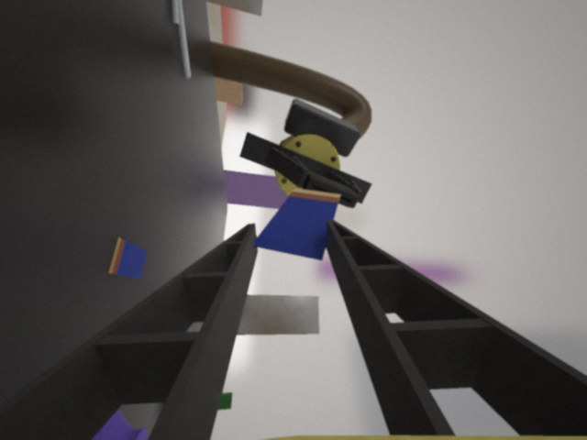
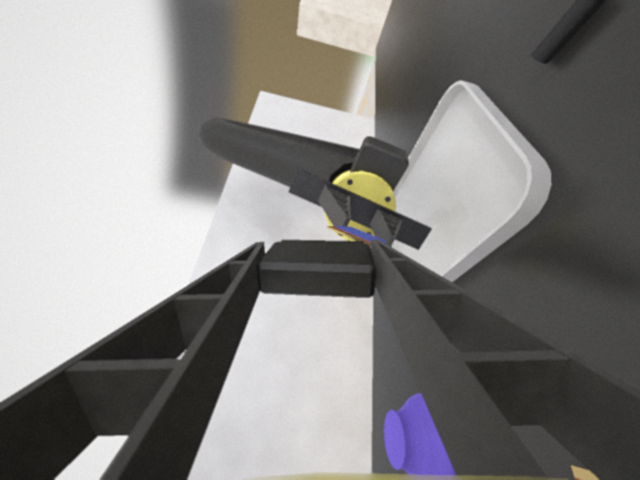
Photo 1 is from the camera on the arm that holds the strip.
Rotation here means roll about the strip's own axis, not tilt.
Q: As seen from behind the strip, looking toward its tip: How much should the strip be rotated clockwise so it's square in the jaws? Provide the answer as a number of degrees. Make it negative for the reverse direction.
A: -3

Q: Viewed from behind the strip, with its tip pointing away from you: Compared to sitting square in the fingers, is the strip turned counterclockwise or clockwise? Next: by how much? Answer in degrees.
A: 3° clockwise

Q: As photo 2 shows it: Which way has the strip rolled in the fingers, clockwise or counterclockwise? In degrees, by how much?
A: 3° counterclockwise
